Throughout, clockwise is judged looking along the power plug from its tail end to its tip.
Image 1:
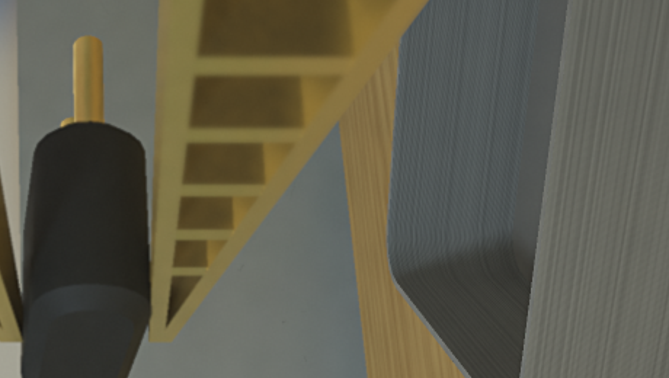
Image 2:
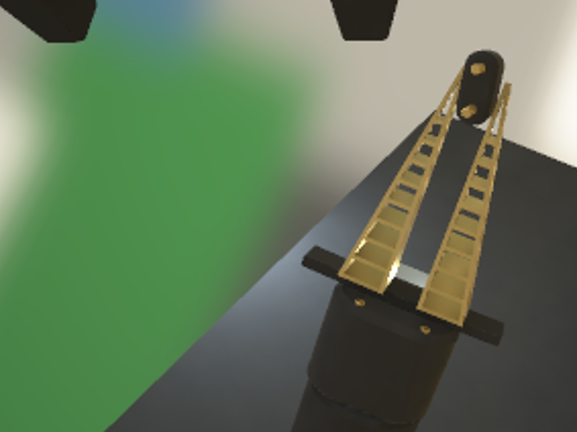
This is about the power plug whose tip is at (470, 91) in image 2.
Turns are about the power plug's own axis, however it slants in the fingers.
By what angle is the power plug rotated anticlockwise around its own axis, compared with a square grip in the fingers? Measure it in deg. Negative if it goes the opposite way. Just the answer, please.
-9
